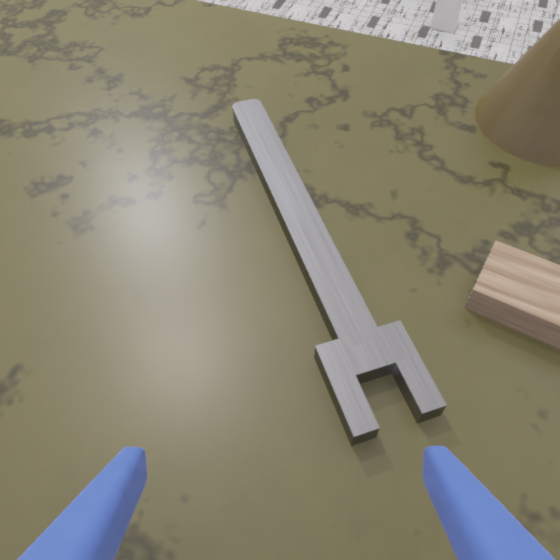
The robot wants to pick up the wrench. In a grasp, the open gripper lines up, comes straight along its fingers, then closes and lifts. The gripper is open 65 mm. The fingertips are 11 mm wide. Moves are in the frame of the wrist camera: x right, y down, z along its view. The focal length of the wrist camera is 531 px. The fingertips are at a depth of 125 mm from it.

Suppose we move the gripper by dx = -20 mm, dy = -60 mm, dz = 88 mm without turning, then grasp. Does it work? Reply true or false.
false

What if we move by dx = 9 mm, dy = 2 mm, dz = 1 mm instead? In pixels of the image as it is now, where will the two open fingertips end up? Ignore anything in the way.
(185, 472) and (460, 471)

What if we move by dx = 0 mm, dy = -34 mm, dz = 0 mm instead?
(146, 318) and (423, 317)

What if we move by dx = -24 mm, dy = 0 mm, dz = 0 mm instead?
(44, 464) and (320, 463)
